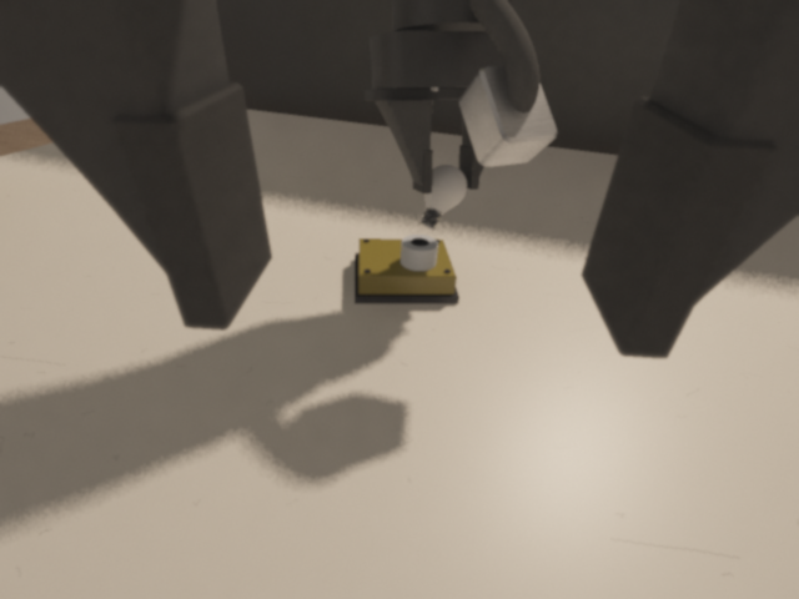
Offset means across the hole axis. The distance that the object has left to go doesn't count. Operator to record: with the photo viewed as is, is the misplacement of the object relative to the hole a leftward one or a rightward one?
Rightward
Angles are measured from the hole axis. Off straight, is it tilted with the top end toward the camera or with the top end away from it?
Top away
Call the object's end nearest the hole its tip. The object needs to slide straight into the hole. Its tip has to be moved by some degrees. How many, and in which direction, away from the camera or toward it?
29 degrees, away from the camera.
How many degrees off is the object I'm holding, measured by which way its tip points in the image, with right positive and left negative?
-20°
